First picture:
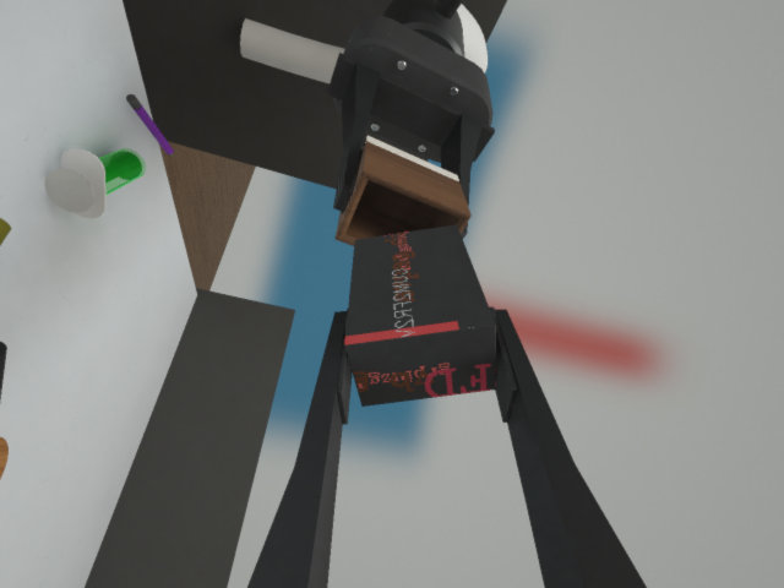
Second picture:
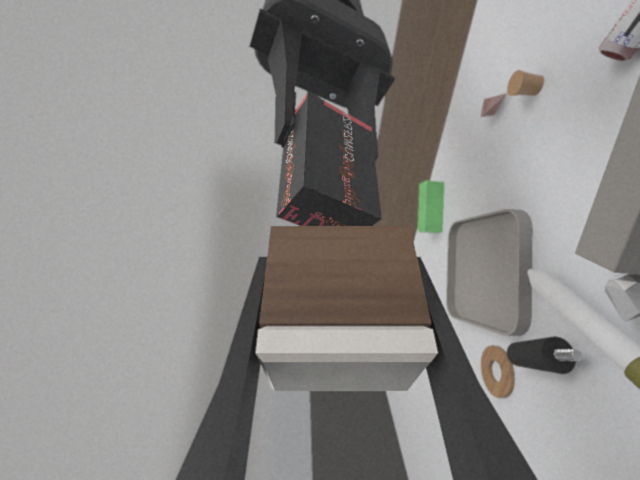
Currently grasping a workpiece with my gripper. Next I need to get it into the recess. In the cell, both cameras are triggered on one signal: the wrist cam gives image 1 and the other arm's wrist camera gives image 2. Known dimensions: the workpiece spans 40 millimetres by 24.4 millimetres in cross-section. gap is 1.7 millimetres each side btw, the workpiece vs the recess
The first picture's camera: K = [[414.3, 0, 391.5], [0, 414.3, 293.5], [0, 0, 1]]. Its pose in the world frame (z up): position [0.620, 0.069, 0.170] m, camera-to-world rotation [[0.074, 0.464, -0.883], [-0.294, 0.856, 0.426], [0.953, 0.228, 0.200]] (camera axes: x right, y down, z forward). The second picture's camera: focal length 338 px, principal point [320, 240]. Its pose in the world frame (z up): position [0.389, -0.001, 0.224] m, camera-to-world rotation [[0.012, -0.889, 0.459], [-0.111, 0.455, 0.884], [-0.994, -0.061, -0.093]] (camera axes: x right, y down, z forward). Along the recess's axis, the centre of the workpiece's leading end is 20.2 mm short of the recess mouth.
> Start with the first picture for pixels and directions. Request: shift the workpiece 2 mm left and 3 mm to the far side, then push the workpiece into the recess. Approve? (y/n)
No. That move goes the wrong way. Tilt the workpiece's back end 4 deg to the far side, pivoting on its tip. Turn it 32 deg clockwise, as seen from its back end. Shift the workpiece 2 mm left and 3 mm to the near side. Then push it straight in.

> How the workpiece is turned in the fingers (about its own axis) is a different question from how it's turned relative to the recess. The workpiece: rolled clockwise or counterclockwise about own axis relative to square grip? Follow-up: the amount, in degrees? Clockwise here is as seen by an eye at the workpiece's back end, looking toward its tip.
Counterclockwise, 8 deg

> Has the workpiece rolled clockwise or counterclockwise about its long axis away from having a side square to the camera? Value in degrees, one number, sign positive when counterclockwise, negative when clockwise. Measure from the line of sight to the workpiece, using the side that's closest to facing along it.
0

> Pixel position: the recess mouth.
[402, 228]

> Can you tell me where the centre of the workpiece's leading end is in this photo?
[409, 259]

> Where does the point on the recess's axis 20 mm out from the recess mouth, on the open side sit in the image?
[403, 252]

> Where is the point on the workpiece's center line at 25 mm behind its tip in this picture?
[414, 293]

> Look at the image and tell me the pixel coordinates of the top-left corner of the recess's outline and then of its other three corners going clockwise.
[368, 181], [460, 220], [431, 268], [344, 236]

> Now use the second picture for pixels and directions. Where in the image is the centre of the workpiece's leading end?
[328, 218]

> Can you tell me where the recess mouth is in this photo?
[338, 253]

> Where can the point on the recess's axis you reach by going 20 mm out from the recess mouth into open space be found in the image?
[336, 215]

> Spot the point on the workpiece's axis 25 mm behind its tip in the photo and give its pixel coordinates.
[328, 177]

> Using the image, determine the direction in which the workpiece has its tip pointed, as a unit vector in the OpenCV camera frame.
[-0.01, 0.83, -0.55]

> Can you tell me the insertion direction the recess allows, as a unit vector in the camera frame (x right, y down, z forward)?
[0.00, 0.79, -0.61]

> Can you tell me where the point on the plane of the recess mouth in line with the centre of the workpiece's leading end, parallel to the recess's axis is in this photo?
[329, 255]

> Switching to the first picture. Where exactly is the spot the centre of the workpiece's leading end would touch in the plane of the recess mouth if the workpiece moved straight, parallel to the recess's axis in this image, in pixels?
[407, 234]

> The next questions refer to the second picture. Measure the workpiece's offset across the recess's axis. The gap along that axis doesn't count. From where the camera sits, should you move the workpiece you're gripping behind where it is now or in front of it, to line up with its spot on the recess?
In front

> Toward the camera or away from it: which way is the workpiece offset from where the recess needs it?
Away

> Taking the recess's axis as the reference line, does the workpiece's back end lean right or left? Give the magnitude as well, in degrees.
Right, 1 deg
